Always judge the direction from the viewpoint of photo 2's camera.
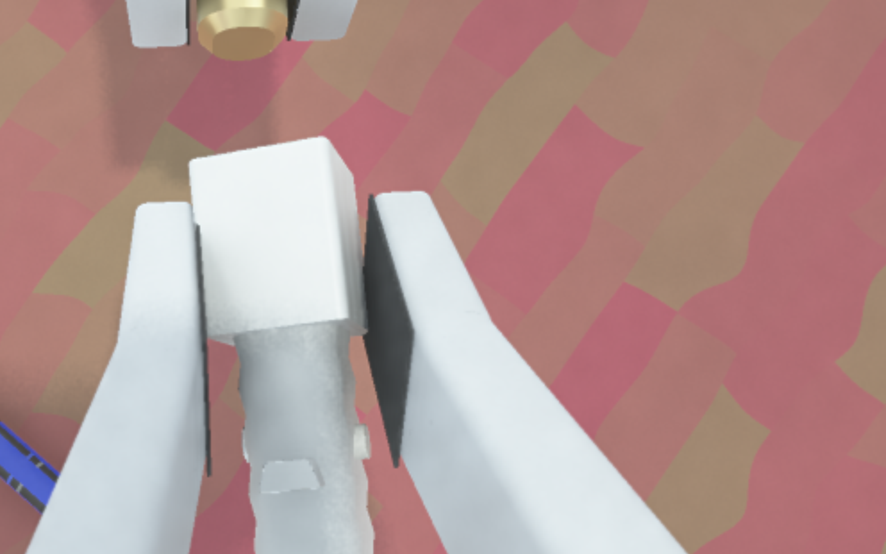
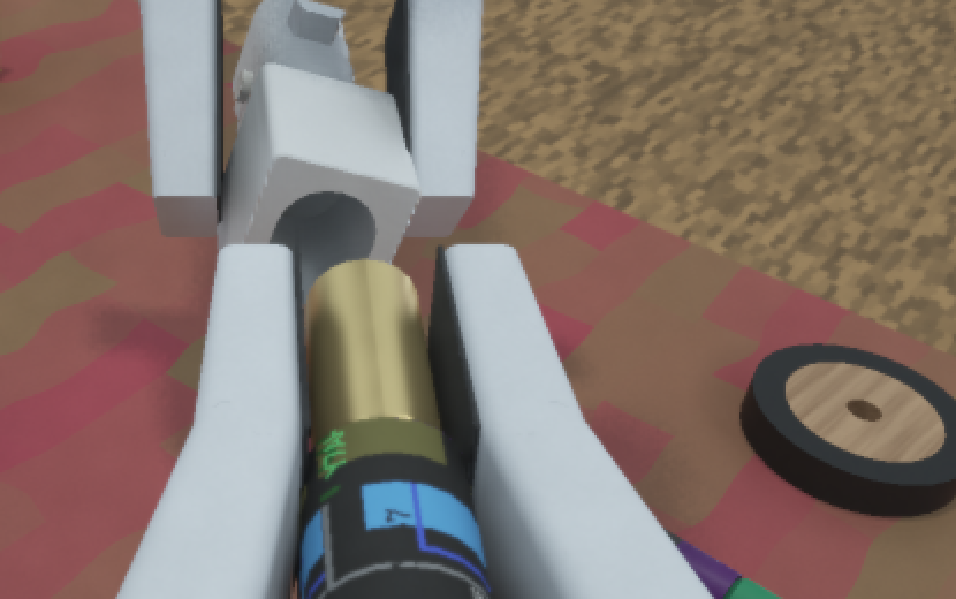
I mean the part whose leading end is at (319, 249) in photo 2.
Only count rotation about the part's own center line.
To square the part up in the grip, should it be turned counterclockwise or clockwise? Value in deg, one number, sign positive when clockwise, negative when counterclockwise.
-17.1
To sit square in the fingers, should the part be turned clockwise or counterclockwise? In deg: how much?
counterclockwise, 17.1 deg
